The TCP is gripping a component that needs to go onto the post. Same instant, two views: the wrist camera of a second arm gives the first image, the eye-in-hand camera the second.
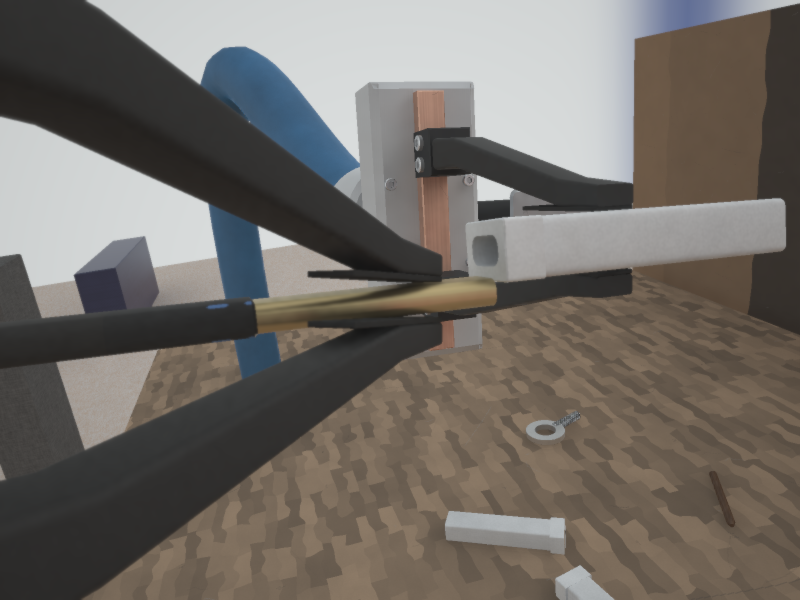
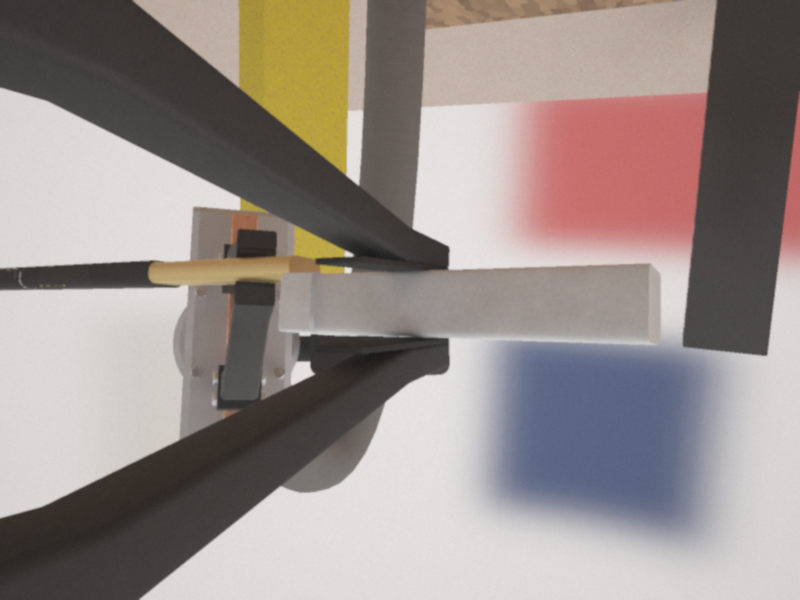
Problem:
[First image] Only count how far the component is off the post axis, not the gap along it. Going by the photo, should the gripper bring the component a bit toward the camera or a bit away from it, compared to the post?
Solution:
A bit away from the camera, 1.0 mm.
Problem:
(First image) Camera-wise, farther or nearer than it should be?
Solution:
Nearer
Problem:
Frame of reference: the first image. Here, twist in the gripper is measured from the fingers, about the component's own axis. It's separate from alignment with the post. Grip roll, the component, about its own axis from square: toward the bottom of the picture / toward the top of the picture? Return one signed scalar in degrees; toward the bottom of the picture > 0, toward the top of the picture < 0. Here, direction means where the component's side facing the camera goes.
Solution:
-5
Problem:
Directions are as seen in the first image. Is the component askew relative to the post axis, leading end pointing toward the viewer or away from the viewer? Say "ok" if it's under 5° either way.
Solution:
ok
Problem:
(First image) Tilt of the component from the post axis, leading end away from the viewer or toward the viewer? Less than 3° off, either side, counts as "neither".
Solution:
neither
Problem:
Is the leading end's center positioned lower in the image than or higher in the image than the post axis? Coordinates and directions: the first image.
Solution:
Higher
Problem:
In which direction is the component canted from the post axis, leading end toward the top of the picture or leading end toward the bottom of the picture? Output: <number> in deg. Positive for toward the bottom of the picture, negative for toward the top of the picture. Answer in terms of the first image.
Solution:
0
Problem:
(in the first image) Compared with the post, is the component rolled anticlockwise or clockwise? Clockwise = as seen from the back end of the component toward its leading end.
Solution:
Clockwise
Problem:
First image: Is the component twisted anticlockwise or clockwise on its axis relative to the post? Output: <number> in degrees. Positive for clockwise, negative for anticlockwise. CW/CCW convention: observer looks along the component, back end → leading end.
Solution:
2
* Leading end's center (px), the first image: x=484, y=250
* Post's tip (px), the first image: x=484, y=290
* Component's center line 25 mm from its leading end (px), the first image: x=584, y=241
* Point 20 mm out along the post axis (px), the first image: x=564, y=281
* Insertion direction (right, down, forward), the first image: [-0.95, 0.11, -0.29]
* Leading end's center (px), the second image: x=306, y=305
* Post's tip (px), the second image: x=305, y=269
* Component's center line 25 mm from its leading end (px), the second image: x=397, y=305
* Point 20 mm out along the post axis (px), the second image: x=377, y=267
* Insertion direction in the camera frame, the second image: [-0.87, 0.00, 0.50]
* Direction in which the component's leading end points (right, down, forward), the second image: [-0.86, 0.00, 0.50]
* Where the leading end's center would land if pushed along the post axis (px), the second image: x=304, y=305
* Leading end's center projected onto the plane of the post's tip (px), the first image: x=482, y=251
